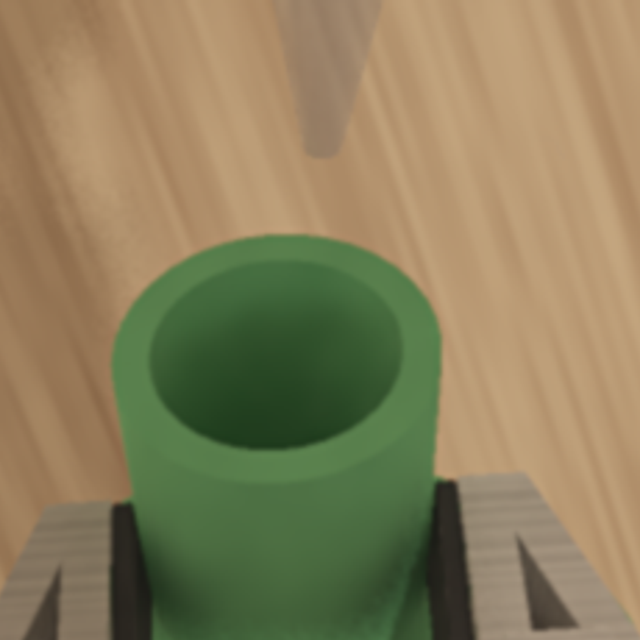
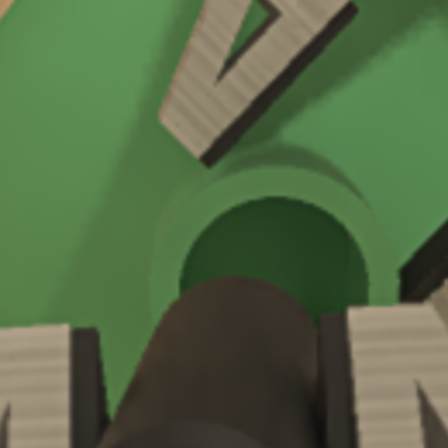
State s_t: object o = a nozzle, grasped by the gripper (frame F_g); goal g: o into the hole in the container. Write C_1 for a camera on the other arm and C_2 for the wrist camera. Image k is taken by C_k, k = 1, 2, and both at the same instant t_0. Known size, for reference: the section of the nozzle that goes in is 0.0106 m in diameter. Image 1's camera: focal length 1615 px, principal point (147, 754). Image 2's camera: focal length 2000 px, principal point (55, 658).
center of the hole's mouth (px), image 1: (275, 352)
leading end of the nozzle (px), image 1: (322, 146)
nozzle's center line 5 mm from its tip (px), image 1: (325, 62)
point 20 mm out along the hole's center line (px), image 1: (259, 76)
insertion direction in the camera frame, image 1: [0.11, 0.49, 0.87]
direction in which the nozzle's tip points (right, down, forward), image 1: [0.06, 0.54, 0.84]
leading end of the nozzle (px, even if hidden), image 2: (252, 298)
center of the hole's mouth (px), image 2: (273, 293)
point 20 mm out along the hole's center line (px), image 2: (284, 339)
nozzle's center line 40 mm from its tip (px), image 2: (218, 426)
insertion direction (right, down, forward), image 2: [0.06, -0.34, 0.94]
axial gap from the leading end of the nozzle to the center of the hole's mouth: 15.3 mm
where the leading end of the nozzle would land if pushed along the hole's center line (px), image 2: (246, 267)
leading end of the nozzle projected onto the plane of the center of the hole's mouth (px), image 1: (325, 348)

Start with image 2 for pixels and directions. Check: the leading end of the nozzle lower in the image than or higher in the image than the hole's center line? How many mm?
higher, 2.1 mm

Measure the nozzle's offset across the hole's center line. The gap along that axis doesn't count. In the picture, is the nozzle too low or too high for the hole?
It's too high in the picture.

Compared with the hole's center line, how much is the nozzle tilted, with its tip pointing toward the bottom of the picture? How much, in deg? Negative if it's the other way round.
-1

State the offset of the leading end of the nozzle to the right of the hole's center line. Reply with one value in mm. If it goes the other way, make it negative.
-2.3

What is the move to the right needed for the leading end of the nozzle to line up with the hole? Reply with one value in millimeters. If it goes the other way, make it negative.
2.3

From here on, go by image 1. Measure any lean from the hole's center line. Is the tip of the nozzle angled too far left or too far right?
Too far left

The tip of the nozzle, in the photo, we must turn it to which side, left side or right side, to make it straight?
right

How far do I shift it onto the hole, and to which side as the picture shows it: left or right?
3.1 mm to the left

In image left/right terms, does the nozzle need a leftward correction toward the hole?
Yes
